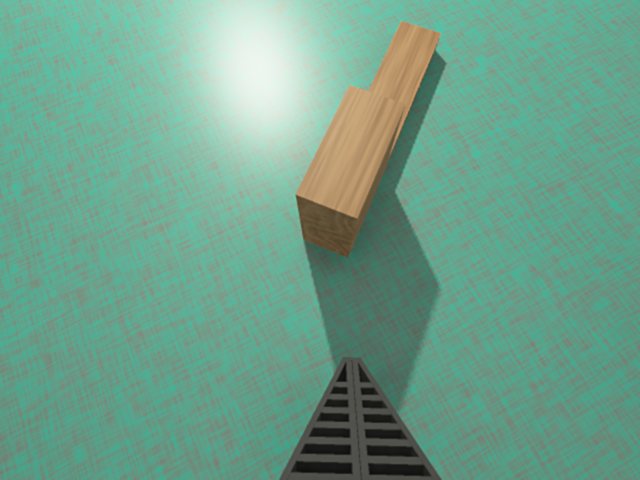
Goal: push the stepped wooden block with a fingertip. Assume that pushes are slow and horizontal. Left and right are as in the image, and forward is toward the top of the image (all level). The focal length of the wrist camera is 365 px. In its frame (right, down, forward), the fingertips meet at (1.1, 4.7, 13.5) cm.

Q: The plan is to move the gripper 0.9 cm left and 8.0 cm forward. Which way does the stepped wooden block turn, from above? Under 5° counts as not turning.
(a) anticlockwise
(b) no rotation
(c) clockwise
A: c

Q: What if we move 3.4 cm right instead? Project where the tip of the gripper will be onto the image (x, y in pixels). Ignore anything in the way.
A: (442, 367)

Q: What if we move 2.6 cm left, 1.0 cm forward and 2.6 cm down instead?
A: (289, 341)

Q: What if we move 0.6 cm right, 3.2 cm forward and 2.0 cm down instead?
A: (358, 292)

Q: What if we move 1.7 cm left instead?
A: (303, 367)
